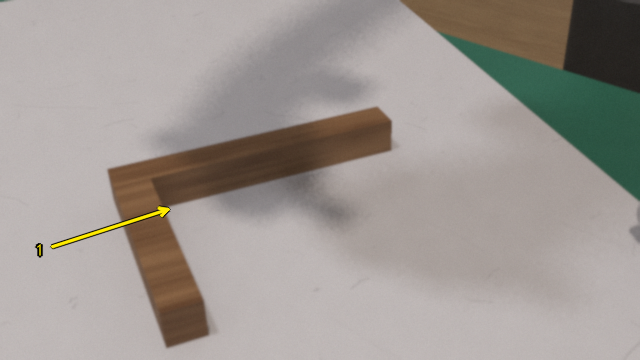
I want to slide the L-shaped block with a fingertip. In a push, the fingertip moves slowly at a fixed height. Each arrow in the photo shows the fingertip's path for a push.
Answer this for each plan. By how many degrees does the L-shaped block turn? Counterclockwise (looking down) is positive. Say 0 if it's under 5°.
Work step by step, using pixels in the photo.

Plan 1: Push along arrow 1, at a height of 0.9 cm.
Center of mass: (221, 193)
Path: (52, 246) to (167, 209)
The line of the push goes through the center of mass.
That leaves almost no lever to turn it.
Answer: 0
